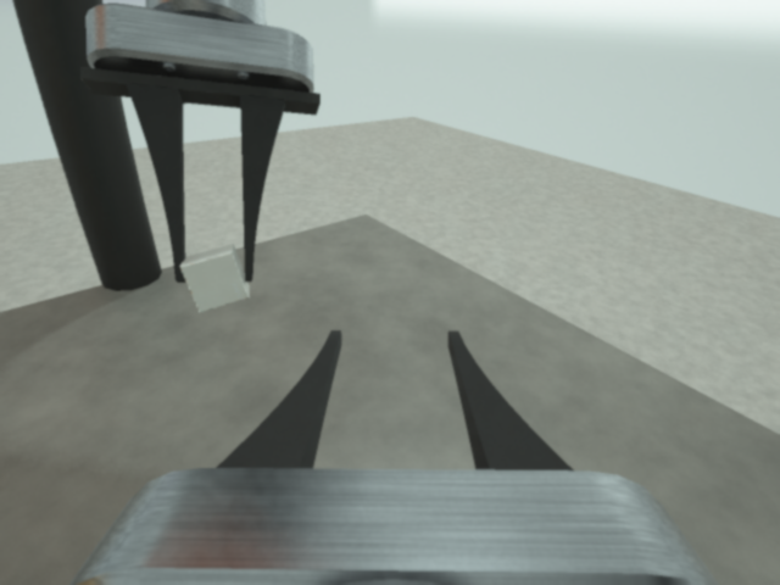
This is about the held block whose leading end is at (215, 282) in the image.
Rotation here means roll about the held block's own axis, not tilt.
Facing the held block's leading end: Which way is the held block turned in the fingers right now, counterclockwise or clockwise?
counterclockwise
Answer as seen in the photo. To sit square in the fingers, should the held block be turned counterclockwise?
no
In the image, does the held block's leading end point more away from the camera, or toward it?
toward
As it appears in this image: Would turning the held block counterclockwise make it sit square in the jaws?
no
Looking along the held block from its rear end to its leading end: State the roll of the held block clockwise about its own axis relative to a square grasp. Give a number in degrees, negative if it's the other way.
17
